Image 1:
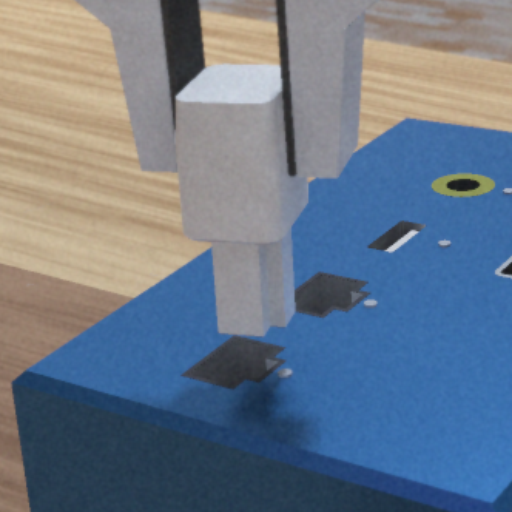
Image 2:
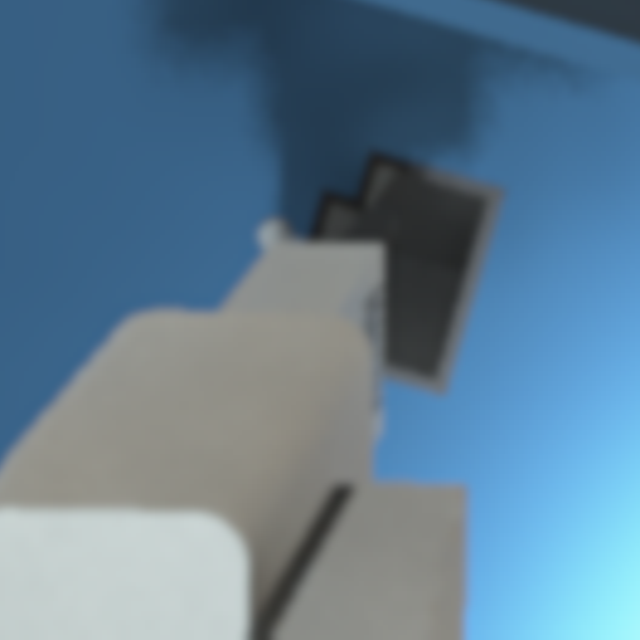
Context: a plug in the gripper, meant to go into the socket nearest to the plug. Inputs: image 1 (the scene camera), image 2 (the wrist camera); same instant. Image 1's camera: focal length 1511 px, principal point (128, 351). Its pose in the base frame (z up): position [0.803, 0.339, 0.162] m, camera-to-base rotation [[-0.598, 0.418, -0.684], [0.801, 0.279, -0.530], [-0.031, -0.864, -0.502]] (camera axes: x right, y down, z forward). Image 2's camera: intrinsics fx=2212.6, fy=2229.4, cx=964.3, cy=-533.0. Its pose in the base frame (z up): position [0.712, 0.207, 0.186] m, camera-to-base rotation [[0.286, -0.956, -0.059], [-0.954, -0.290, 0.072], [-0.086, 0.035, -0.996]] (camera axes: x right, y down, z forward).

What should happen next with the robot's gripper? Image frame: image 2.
Roll the plug 15.7° clockwise, as seen from its rear end. Move the plug 3 mm to the right and 1 mm toward the top of the picture. Then slide it straight in.

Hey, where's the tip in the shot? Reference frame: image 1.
(253, 317)

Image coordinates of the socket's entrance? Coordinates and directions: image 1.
(233, 361)

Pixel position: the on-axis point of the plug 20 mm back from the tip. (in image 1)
(244, 186)

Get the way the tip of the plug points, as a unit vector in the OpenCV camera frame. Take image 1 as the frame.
[0.09, 0.88, 0.46]

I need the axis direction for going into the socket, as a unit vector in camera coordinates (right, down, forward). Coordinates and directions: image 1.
[0.09, 0.88, 0.46]

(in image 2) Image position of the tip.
(328, 336)

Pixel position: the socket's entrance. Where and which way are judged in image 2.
(407, 272)

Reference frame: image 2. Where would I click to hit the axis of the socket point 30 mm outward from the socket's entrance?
(251, 525)

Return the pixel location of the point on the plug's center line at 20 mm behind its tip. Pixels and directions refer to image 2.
(213, 511)

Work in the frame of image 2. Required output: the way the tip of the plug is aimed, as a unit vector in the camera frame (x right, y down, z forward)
[0.01, -0.06, 1.00]

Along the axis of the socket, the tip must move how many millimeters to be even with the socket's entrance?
7 mm

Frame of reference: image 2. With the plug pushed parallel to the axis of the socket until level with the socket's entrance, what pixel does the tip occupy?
(360, 287)

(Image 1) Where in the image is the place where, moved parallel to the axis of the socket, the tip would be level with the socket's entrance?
(255, 360)
